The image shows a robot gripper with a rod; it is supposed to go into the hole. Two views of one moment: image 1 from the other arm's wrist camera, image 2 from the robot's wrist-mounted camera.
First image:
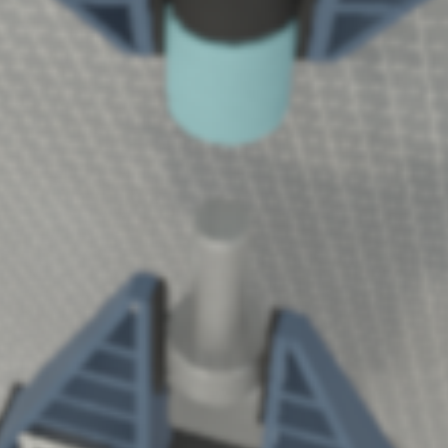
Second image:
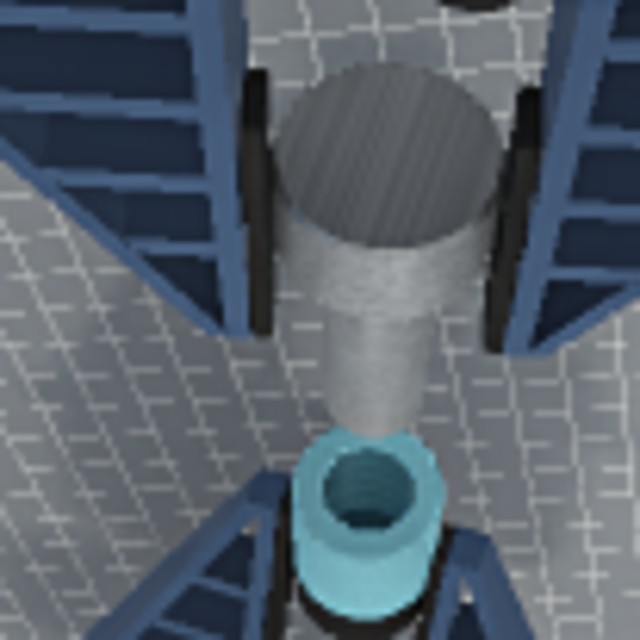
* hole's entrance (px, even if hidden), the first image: (228, 98)
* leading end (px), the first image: (222, 220)
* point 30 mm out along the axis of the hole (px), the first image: (223, 226)
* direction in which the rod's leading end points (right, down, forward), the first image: [0.00, -0.70, -0.72]
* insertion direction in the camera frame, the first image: [0.00, -0.70, -0.72]
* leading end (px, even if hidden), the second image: (373, 395)
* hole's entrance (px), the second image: (368, 488)
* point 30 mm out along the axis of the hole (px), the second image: (376, 363)
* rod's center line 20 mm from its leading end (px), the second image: (379, 294)
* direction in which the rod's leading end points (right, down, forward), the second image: [0.00, 0.50, 0.87]
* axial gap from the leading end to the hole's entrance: 26 mm
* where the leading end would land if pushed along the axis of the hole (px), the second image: (366, 501)
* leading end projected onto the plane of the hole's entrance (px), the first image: (226, 107)
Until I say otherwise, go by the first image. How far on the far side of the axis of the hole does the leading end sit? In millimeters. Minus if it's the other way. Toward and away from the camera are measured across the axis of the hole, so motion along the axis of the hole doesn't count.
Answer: -2
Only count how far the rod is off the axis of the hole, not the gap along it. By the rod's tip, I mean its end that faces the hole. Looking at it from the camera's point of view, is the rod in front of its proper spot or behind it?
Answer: front
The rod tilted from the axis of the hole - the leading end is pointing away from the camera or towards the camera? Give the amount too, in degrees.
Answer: 0°
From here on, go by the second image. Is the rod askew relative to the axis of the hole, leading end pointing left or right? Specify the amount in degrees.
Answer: 0°
